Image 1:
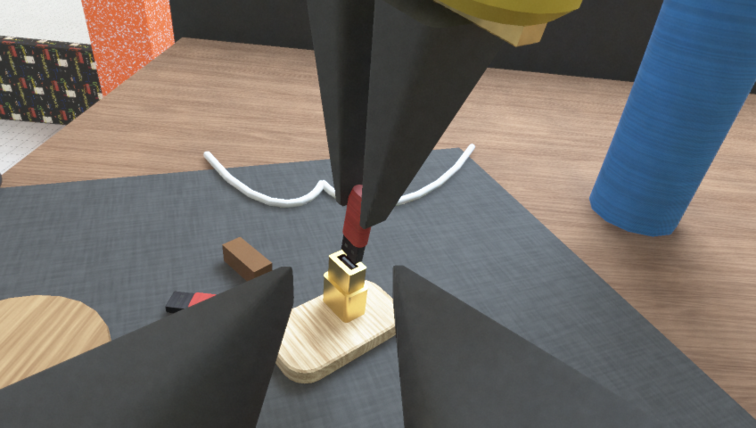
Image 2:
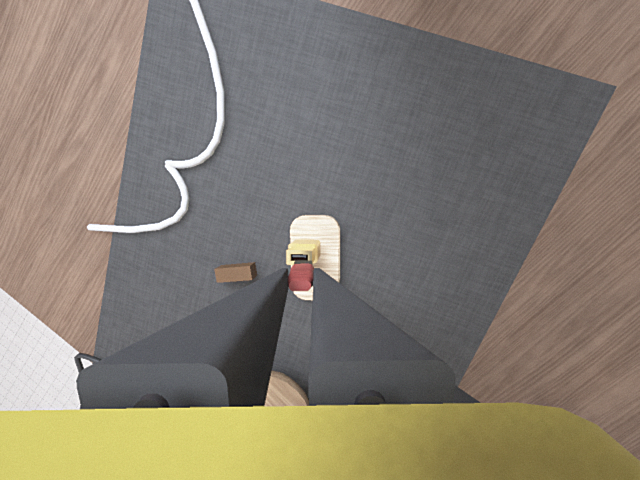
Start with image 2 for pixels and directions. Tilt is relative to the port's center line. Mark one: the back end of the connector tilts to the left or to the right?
right

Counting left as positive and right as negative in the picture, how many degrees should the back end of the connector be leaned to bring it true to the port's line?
9°

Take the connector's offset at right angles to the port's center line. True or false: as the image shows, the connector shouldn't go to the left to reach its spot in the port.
False

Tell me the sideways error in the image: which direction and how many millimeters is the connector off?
Right, 4.8 mm

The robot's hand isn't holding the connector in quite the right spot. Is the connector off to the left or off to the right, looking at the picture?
It's off to the right.

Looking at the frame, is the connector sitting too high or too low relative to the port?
Too low
